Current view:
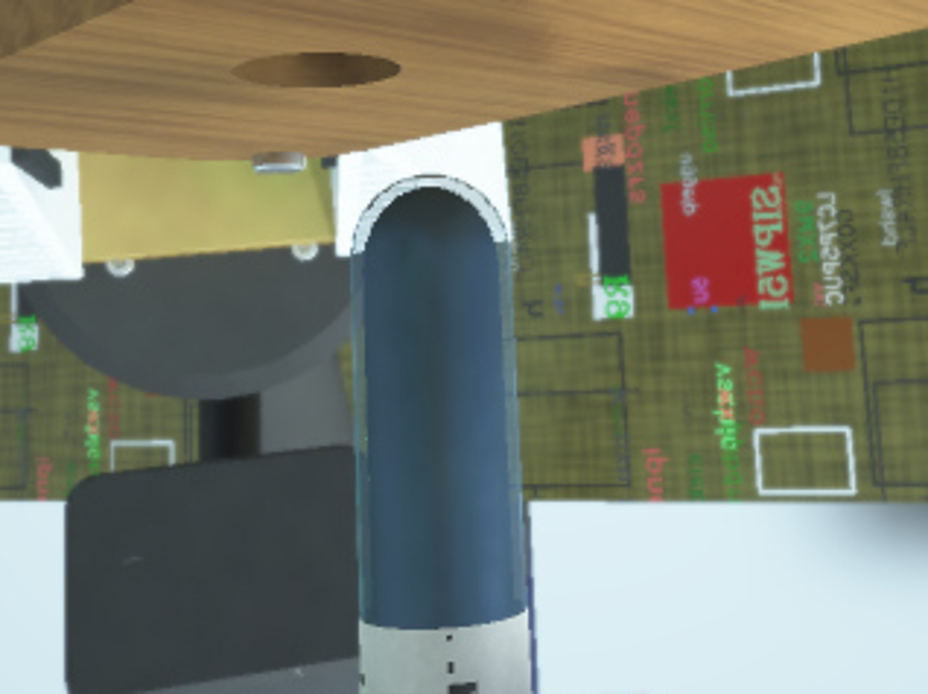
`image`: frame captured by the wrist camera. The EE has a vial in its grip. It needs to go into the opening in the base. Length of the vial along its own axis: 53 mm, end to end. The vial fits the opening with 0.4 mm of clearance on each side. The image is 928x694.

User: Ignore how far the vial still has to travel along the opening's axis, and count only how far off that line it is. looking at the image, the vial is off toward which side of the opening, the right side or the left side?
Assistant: the right side
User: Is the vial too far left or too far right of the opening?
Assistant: right
